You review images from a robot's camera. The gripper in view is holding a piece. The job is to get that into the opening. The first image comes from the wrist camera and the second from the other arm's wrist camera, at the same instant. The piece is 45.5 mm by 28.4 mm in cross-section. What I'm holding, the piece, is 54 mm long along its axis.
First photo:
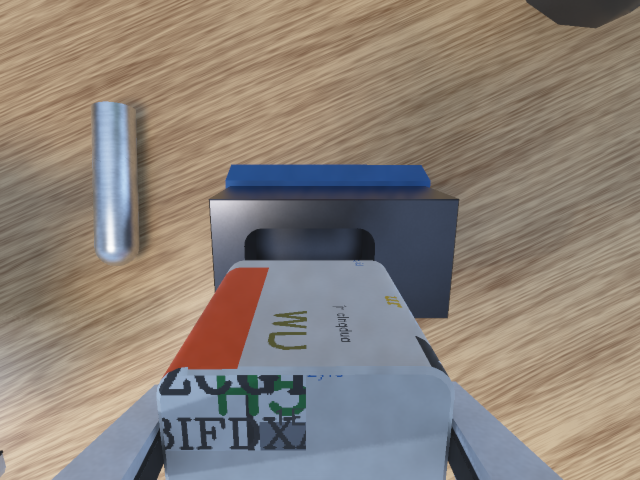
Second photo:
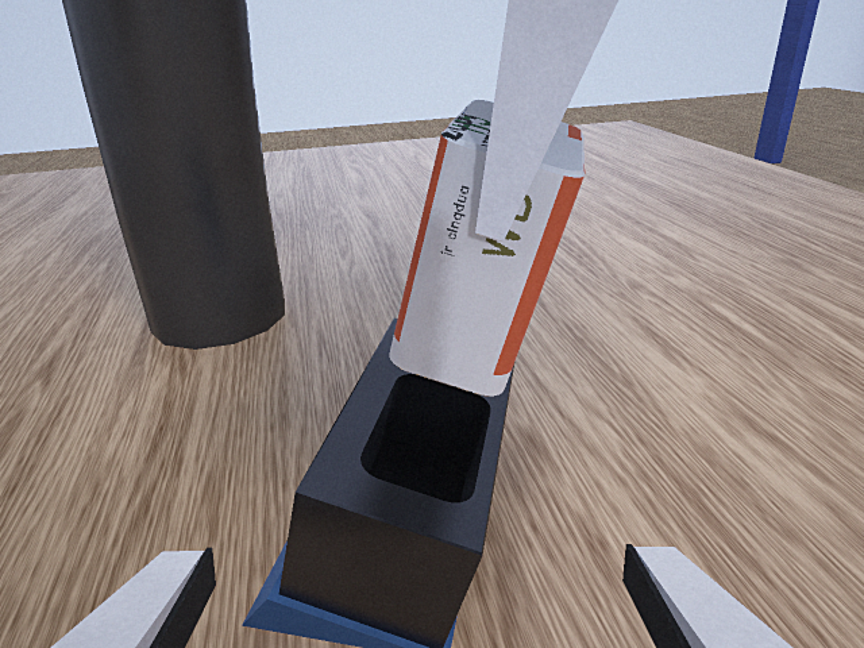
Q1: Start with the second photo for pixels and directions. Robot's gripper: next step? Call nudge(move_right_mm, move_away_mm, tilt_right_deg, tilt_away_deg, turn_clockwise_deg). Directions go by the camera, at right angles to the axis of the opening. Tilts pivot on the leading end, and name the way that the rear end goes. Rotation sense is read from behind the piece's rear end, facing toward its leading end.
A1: nudge(0.4, 0.9, 0, 0, 0)
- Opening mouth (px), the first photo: (309, 269)
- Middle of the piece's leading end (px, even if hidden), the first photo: (307, 305)
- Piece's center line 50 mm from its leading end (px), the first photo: (306, 431)
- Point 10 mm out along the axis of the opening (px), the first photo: (310, 278)
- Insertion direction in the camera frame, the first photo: [-0.02, -0.24, 0.97]
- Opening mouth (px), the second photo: (431, 430)
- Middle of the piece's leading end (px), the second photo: (458, 335)
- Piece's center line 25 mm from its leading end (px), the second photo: (484, 250)
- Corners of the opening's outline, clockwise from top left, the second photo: (401, 369), (493, 399), (470, 509), (353, 470)
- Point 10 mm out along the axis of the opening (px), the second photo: (439, 404)
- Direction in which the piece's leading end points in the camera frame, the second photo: [-0.23, 0.83, 0.52]
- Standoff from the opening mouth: 34.2 mm
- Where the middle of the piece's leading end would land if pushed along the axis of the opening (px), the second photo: (429, 432)
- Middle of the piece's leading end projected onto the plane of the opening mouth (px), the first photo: (307, 268)
